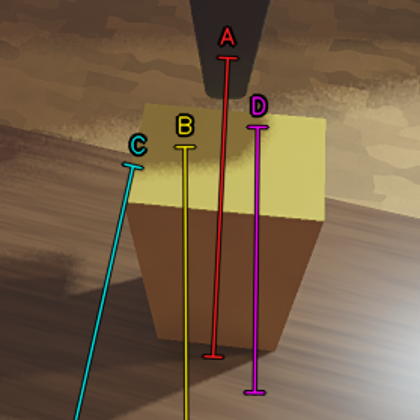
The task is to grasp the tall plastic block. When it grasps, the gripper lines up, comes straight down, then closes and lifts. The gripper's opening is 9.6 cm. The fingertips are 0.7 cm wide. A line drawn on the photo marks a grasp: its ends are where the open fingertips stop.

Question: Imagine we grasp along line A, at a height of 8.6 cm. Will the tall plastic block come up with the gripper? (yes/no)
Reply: yes
